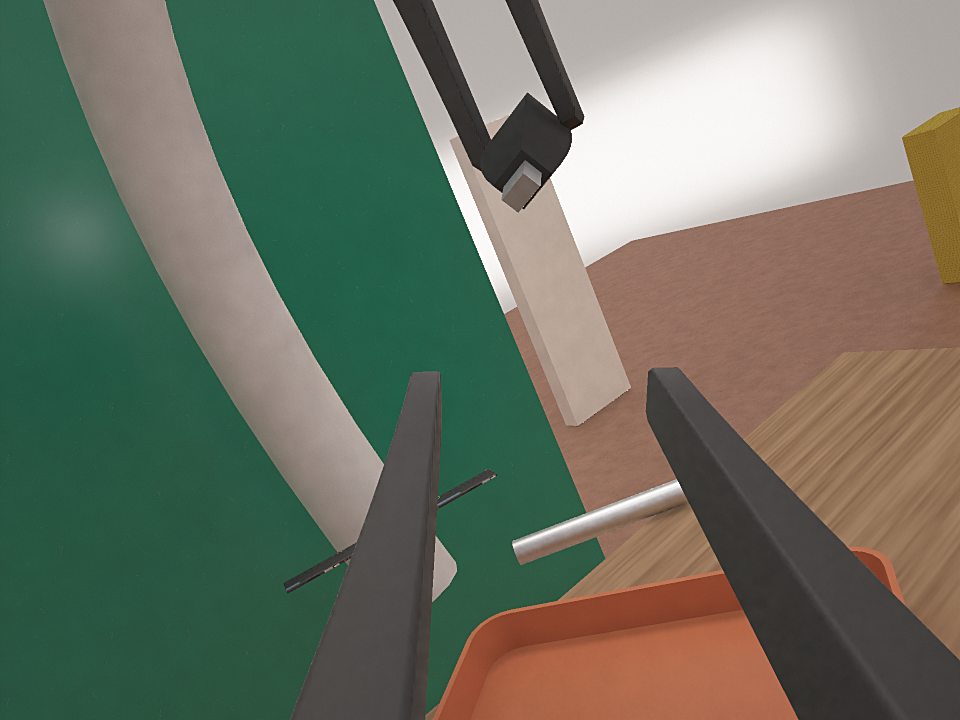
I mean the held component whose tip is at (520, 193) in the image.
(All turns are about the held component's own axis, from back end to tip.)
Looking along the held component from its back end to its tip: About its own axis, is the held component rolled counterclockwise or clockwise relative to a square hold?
Clockwise

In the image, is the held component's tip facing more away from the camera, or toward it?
Toward

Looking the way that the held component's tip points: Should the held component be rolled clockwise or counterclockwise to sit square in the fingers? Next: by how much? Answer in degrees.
Counterclockwise, 22°

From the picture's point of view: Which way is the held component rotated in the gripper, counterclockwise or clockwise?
Counterclockwise

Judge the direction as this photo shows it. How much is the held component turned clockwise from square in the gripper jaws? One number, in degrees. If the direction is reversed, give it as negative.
-22
